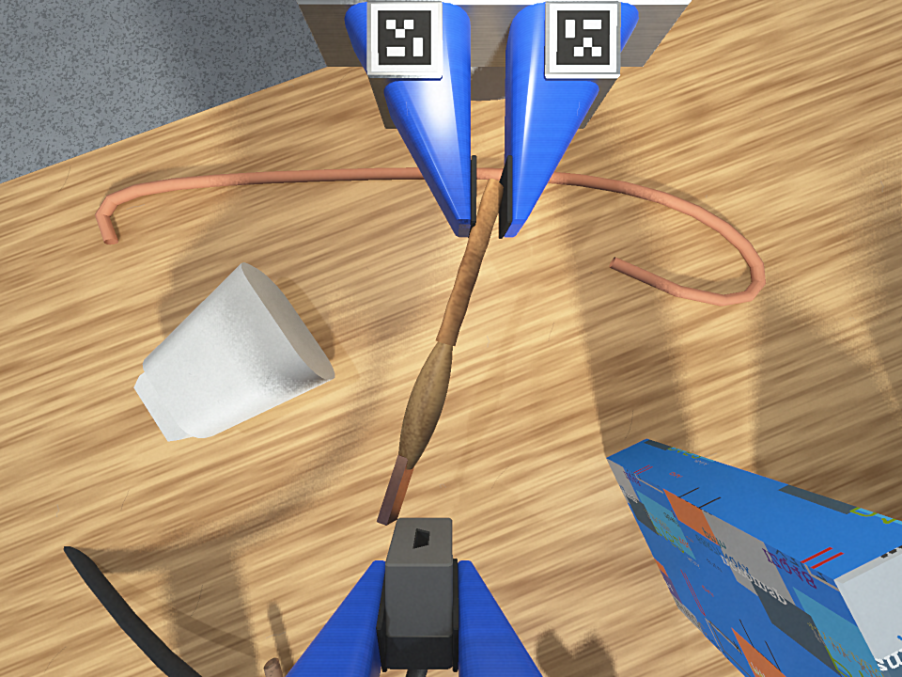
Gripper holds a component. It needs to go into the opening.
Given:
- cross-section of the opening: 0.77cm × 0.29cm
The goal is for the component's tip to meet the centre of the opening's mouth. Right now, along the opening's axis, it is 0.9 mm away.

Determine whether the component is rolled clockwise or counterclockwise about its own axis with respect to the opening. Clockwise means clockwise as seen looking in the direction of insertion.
Clockwise
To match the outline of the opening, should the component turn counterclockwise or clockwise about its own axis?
Counterclockwise
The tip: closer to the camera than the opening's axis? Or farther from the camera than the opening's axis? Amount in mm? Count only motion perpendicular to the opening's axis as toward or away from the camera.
7.6 mm farther
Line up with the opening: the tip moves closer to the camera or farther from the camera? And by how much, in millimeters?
7.6 mm closer
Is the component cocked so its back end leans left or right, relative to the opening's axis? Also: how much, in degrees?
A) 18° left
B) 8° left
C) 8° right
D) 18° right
D
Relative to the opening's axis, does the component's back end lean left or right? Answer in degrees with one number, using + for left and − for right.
-18
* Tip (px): [388, 520]
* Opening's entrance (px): [421, 538]
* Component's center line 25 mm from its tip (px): [417, 429]
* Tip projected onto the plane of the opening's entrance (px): [388, 523]
